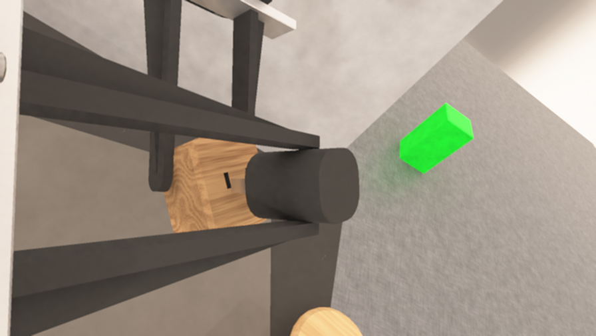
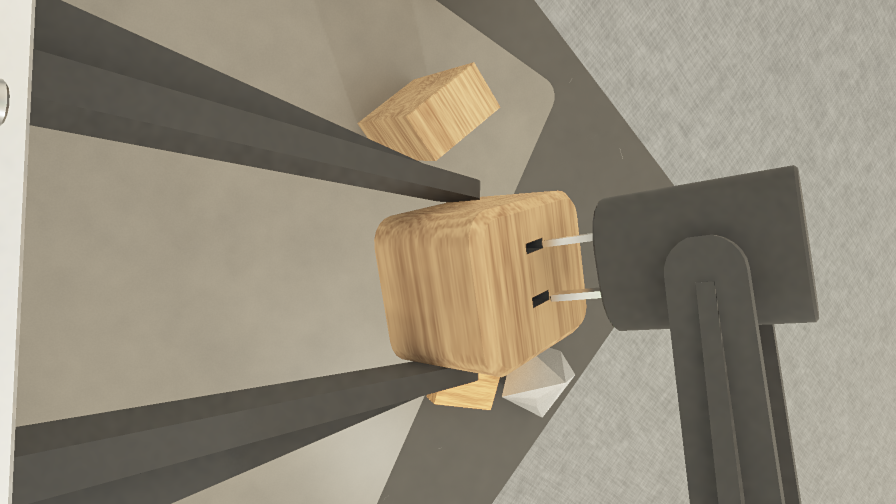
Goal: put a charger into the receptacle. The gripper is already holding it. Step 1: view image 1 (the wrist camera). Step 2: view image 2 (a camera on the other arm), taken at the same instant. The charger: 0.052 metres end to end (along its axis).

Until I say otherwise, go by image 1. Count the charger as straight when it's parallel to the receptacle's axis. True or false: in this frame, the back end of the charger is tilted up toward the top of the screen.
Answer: False
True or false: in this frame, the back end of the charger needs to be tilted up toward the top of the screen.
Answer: True
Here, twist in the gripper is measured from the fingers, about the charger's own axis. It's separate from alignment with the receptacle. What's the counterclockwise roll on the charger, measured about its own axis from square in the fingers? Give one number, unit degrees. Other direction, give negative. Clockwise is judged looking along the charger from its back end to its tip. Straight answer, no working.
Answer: 6
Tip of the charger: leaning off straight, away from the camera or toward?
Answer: Toward
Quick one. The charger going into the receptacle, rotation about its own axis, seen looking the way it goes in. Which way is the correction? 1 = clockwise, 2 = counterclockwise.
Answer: 2
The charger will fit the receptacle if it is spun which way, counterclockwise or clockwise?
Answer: counterclockwise
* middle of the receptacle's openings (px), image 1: (238, 177)
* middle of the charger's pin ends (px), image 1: (242, 184)
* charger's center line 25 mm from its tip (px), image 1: (285, 184)
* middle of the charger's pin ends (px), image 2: (550, 269)
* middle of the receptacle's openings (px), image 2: (537, 272)
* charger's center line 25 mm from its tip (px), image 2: (660, 257)
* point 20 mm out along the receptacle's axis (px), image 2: (618, 274)
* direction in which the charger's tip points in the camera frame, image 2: [-0.83, 0.12, 0.54]
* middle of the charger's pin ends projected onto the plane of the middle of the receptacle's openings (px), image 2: (545, 269)
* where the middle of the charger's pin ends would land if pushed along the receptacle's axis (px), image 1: (240, 184)
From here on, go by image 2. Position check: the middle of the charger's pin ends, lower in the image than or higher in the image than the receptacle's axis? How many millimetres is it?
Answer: 0.7 mm higher
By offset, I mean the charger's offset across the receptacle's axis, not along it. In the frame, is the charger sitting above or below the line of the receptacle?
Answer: Above
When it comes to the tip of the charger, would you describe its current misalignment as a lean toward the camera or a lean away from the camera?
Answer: Toward
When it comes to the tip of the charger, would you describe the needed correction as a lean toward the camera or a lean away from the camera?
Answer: Away
